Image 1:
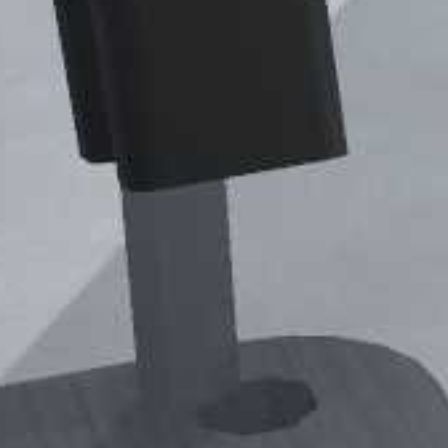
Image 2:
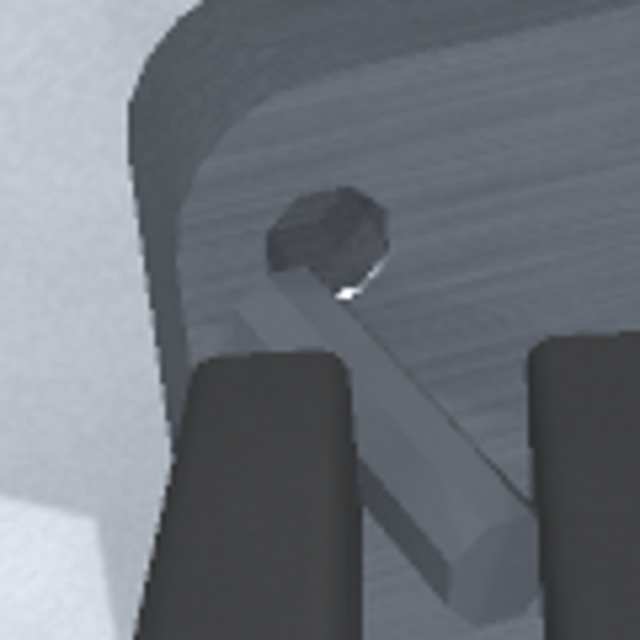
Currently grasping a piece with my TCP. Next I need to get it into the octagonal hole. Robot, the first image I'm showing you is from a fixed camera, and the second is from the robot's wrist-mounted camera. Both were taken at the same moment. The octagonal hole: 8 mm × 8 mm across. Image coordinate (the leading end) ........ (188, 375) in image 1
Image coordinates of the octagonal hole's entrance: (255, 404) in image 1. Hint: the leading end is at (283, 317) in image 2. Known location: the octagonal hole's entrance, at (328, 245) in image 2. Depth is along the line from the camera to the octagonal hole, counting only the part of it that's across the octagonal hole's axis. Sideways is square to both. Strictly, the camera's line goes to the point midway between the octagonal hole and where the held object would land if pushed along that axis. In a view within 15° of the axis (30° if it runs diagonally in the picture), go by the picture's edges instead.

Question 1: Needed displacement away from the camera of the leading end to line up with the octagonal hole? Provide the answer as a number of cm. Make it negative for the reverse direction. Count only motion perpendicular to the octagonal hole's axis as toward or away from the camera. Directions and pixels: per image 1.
-0.31

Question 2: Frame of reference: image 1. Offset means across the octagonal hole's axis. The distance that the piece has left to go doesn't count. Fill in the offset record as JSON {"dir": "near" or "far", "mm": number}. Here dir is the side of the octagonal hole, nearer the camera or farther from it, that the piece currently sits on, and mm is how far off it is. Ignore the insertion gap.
{"dir": "far", "mm": 3.1}

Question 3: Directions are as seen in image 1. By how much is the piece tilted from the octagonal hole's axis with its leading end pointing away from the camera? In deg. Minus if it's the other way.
10

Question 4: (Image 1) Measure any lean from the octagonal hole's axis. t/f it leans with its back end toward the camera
true

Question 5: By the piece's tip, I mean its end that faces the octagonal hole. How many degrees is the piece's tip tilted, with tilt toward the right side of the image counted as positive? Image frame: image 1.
-2°
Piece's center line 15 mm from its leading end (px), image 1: (173, 194)
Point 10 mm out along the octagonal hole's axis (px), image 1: (241, 272)
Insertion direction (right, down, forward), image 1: [0.10, 0.91, 0.39]
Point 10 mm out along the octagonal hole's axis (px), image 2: (374, 331)
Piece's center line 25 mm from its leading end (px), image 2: (474, 537)
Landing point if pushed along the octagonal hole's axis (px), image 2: (278, 306)
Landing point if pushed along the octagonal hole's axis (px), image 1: (190, 391)

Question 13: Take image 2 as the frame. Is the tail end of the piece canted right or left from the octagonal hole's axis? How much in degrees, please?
Right, 10°

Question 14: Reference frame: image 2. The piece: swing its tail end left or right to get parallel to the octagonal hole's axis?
Left

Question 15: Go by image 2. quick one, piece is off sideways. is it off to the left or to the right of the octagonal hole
to the left

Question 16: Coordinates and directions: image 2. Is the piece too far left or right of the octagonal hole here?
left
